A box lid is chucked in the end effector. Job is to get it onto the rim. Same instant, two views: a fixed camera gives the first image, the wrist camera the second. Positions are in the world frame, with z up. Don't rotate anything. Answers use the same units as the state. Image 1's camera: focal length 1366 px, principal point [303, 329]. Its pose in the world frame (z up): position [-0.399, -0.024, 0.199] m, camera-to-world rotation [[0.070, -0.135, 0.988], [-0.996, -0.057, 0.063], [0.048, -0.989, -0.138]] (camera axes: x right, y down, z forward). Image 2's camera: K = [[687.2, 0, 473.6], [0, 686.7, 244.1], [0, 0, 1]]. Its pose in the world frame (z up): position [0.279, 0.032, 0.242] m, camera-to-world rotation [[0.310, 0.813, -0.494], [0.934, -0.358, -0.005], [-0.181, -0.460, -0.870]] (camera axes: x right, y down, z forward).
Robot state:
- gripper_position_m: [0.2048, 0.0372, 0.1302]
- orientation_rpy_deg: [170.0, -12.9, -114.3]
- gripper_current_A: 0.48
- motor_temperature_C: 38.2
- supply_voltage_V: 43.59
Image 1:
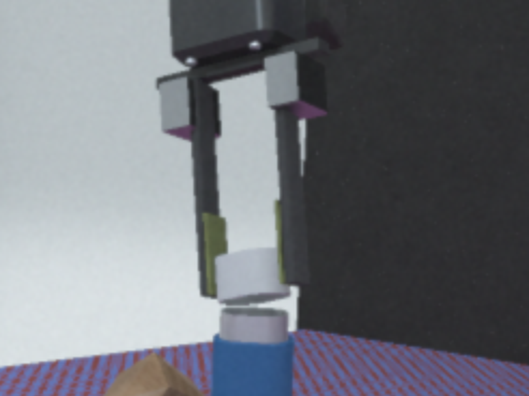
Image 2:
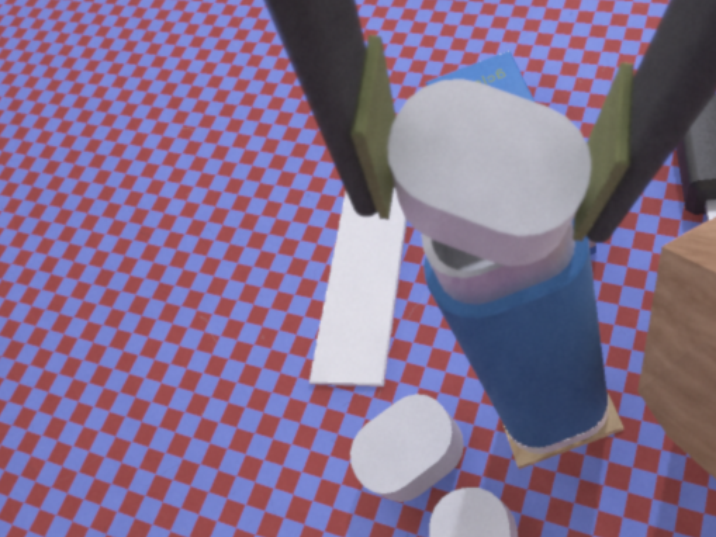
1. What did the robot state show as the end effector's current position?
[0.2048, 0.0372, 0.1302]

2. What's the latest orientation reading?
[170.0, -12.9, -114.3]
